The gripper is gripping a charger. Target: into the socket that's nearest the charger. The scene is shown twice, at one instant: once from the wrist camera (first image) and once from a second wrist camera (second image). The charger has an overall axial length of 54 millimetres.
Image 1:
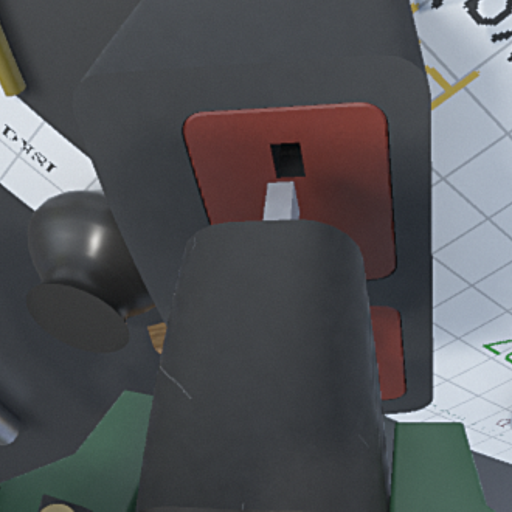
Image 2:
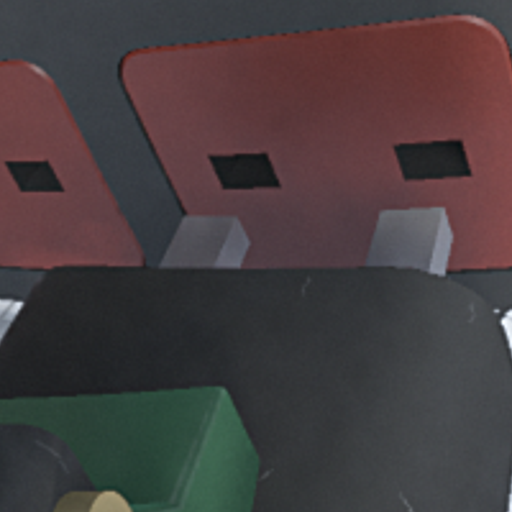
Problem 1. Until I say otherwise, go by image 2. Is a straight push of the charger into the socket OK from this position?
Yes. It's lined up and straight, so push it straight in.
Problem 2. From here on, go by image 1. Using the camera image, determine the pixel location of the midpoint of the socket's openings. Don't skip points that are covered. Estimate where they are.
[297, 207]
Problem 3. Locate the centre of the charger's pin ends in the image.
[294, 243]
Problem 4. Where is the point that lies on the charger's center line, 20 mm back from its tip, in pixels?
[290, 339]
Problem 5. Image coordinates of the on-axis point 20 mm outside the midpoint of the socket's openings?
[291, 293]
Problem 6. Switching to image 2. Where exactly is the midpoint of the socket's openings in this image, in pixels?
[335, 167]
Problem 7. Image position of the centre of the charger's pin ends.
[313, 224]
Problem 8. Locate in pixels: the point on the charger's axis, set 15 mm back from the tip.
[272, 337]
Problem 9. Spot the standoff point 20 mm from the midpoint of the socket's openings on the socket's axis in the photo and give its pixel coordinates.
[283, 304]
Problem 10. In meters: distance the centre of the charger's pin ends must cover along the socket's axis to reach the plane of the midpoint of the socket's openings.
0.0090 m
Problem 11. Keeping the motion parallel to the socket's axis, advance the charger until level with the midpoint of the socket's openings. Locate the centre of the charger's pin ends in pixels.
[335, 167]
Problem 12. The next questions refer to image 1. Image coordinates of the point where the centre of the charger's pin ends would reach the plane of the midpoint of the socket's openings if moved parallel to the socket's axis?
[297, 207]
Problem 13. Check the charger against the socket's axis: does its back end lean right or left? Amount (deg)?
0 deg
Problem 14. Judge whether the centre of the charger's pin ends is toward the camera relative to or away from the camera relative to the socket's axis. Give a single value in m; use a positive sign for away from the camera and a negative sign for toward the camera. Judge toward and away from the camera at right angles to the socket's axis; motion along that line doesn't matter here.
0.0000
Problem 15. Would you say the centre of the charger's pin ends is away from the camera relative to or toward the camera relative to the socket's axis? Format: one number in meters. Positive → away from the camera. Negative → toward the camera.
0.0000
